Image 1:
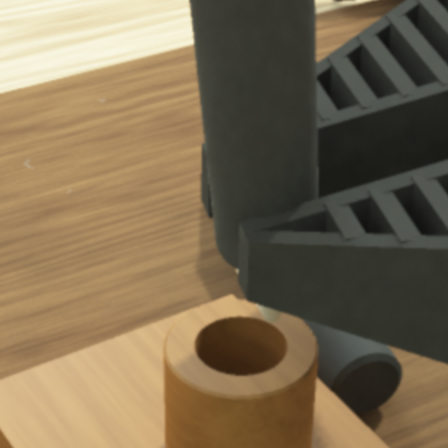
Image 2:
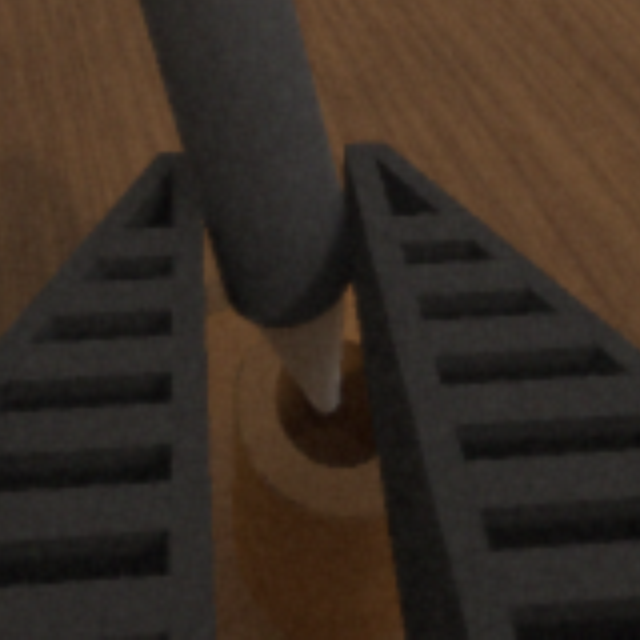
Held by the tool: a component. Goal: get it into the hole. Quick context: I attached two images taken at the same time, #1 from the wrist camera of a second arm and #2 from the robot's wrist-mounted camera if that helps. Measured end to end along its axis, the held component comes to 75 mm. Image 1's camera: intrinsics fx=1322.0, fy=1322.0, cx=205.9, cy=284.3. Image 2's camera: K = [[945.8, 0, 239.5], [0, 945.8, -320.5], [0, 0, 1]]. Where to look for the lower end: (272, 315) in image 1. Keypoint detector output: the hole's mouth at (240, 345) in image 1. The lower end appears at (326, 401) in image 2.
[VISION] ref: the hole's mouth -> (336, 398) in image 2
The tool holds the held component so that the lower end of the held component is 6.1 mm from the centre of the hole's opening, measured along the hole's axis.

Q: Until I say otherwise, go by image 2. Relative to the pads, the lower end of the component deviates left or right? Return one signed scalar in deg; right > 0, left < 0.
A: 13

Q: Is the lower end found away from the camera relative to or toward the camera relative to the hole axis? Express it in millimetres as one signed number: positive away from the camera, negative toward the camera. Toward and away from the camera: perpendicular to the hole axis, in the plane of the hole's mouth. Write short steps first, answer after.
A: Image 2: lower end at (326, 401), hole at (336, 398)
Image 1: lower end at (272, 315), hole at (240, 345)
Let g be the gap along the axis, d the offset away from image 2's camera, and s the offset to the right in image 2
s ≈ -1.0 mm
In image 2 it looks -0.4 mm out along the axis: 0.52 g + 0.85 d + 0.01 s = -0.4
In image 1 it looks 4.3 mm out along the axis: 0.77 g - 0.04 d + 0.64 s = 4.3
Solving: g = 6.2 mm, d = -4.2 mm
So: -4.2

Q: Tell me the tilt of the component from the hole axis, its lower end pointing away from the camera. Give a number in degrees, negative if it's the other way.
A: -5

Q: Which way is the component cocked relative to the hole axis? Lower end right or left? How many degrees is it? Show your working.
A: Lower end at (326, 401)
30 mm back along its center line: (261, 161)
If it were straight, that would be at (339, 188)
The difference has a component of 81.6 px left
At about 10.77 px/mm, that's 81.6 / 10.77 = 7.6 mm
Its tail end leans asin(7.6 / 30) = 15° that way, so its lower end points right
So: 15° right
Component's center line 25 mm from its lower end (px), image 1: (264, 197)
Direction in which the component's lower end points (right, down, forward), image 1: [0.08, 0.62, 0.78]
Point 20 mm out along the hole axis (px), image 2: (344, 270)
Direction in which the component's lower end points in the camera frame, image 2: [0.23, 0.94, 0.24]
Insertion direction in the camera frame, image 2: [-0.01, 0.93, 0.37]
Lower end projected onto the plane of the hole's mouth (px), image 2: (323, 439)
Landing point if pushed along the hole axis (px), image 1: (270, 349)

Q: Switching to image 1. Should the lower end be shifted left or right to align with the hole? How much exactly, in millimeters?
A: 4.3 mm left

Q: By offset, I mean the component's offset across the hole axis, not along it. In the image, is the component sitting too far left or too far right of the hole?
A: Right
